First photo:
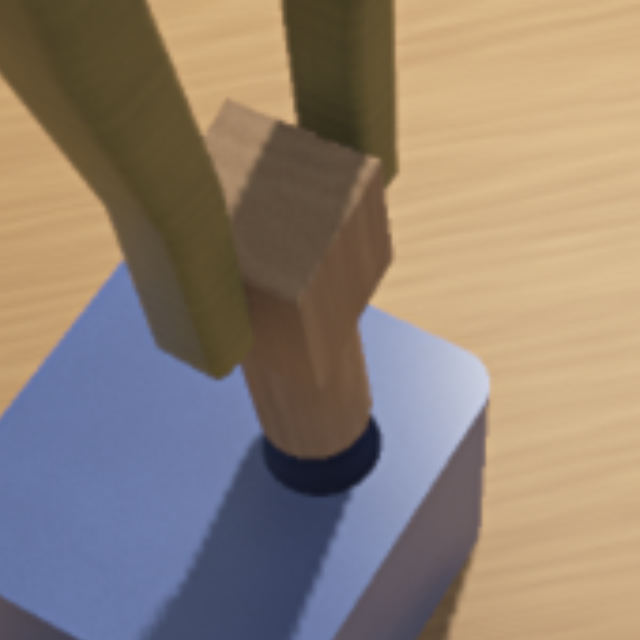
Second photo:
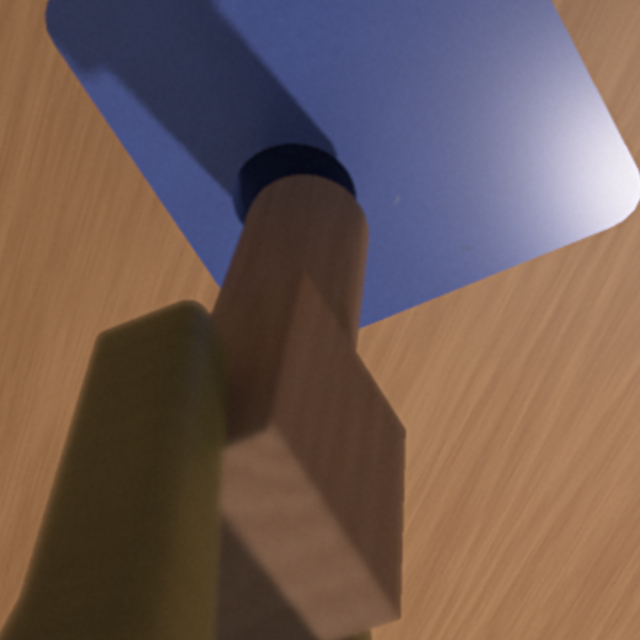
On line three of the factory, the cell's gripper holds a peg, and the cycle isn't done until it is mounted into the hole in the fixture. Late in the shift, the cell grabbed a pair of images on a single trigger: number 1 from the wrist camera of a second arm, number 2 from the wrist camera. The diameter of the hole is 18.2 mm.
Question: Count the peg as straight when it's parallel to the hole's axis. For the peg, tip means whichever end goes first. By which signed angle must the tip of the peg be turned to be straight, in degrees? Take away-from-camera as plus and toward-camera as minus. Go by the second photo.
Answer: -7°
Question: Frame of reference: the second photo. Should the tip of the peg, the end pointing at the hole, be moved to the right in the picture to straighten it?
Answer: No
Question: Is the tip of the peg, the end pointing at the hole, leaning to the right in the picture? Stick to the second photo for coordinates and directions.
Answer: Yes
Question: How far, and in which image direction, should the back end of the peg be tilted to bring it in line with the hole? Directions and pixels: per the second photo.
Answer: 6° to the right
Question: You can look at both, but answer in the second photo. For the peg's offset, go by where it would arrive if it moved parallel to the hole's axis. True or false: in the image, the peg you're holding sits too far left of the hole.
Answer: False
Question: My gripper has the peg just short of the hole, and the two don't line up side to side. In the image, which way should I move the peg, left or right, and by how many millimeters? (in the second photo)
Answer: Left, 2.0 mm
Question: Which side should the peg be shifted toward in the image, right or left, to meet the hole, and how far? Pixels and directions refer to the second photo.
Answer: Left, 2.0 mm
